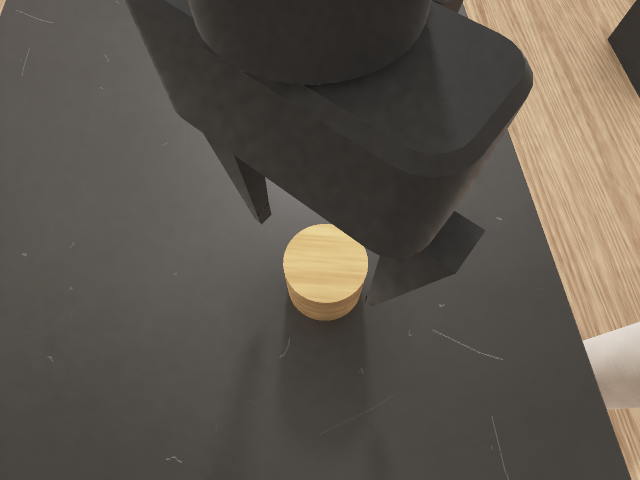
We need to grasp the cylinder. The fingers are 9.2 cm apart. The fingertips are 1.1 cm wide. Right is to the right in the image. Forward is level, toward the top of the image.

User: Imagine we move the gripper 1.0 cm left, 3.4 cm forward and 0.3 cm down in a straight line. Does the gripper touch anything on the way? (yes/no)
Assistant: yes
